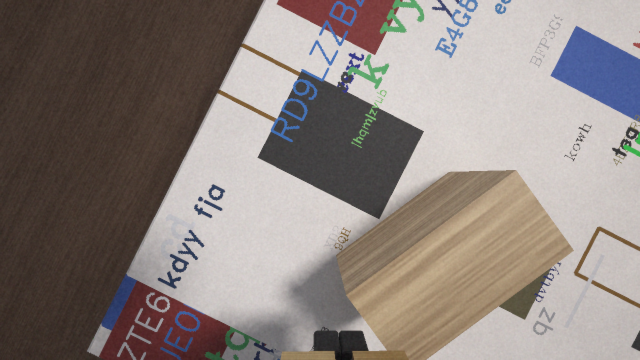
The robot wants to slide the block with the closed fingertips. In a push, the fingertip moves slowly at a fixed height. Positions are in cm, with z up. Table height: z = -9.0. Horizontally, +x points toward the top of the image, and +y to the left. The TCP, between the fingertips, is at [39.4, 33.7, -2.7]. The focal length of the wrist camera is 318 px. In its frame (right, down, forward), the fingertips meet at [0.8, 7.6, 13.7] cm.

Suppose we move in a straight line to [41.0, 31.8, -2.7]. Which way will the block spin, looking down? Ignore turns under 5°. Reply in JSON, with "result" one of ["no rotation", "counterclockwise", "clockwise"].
{"result": "no rotation"}

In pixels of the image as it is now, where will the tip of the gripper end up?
[383, 319]

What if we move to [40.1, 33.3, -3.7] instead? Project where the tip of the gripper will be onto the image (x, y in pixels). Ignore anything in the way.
[345, 330]

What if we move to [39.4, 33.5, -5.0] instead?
[338, 331]

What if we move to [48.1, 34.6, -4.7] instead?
[317, 158]

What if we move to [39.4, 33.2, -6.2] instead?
[343, 320]

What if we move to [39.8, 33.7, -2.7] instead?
[338, 347]

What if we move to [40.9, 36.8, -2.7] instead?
[266, 324]
